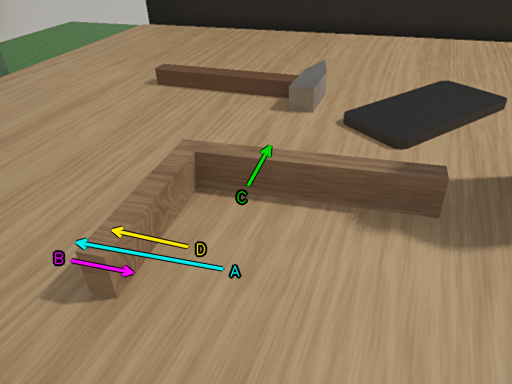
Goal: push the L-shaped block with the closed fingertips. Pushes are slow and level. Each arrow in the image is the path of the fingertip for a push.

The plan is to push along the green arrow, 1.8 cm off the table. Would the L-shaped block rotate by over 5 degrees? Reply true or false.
false
